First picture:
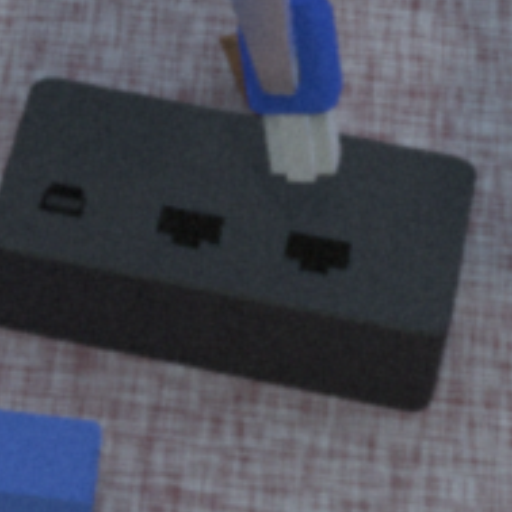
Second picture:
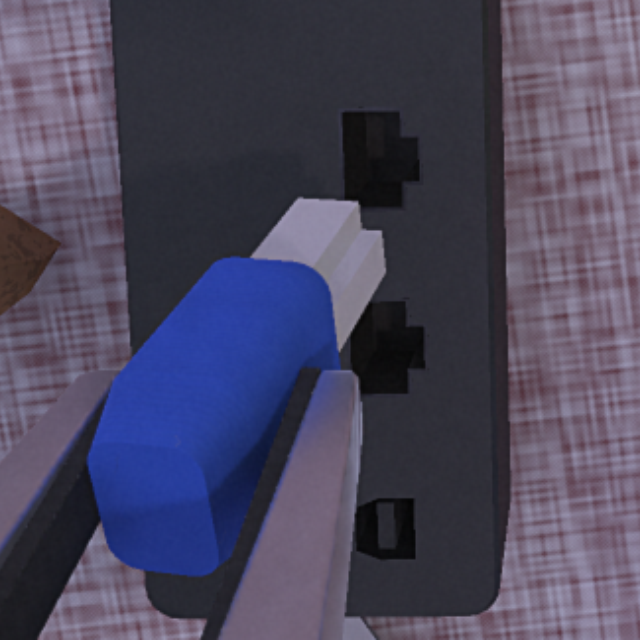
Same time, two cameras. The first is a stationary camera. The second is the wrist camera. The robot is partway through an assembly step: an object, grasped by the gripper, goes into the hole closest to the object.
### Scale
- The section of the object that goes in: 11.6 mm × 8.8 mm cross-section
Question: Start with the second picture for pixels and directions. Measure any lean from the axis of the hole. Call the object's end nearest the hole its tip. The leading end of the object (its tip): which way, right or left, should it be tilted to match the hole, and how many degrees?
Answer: Left, 9°
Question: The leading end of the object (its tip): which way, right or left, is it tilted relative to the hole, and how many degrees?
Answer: Right, 9°
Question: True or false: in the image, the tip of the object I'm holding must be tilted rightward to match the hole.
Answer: False
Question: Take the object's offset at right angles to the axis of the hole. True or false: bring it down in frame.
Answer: False
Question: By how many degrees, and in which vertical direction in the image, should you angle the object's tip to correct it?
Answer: 15° down
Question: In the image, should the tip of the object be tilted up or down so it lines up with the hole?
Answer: down
